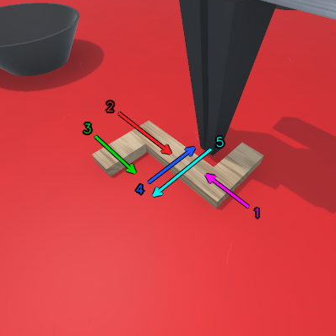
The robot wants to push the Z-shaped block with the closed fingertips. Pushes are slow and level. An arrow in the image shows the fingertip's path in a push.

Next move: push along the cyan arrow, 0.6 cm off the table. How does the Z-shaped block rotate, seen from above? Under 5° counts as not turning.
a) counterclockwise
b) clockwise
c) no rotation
b

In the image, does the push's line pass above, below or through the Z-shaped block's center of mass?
Below it

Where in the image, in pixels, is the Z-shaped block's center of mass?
(178, 159)

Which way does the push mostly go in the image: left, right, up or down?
left

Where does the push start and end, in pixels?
From (210, 149) to (154, 195)
